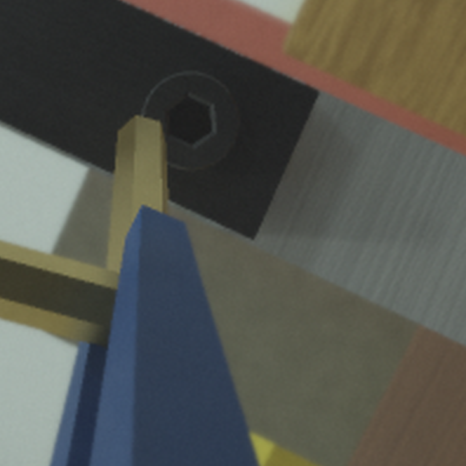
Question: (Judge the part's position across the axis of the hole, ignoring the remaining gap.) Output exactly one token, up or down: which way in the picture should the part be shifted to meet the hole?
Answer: up

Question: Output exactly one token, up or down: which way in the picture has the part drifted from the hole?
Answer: down

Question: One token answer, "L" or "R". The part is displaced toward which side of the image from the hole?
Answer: L

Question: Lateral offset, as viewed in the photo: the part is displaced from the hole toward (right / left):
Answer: Left

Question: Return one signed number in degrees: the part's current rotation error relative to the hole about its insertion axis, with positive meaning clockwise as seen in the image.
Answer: -8

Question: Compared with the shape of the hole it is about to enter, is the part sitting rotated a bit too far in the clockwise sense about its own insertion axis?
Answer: No

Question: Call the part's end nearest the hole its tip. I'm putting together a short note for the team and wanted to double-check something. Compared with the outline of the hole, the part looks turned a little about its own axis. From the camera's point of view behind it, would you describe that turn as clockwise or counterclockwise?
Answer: Counterclockwise

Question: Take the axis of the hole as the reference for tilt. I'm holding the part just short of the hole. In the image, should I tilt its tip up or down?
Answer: Down
